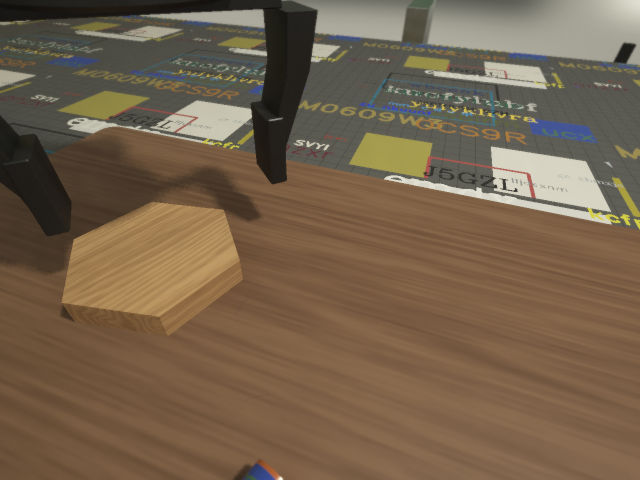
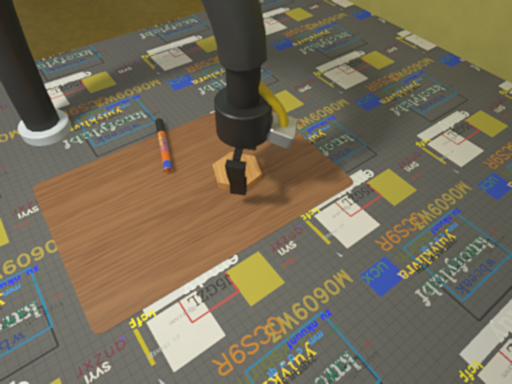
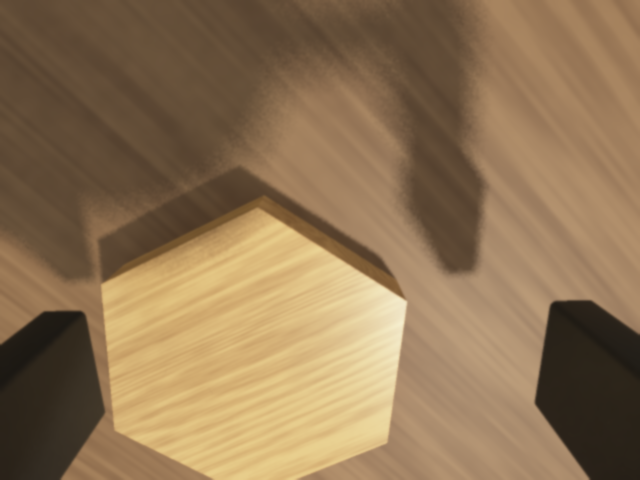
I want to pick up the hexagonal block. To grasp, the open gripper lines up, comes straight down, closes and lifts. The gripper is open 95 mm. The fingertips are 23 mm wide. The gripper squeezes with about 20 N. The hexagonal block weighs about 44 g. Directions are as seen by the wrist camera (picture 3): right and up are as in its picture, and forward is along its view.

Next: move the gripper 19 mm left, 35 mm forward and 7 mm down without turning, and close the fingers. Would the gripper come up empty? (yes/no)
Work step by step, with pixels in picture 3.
Open fingertips: (94, 352) and (417, 345)
Their height above the table: 3 mm
Way in: clear.
The fingers overlap it by 12 mm from their tips.
Width at the pads: 78 mm
Once gripped, the pads press on it about 5° from head-on.
Weight: about 44 g
Center of mass: (257, 354), 1 mm horizontally from the middle of where it's gripped
The pads can hold that.
Answer: no
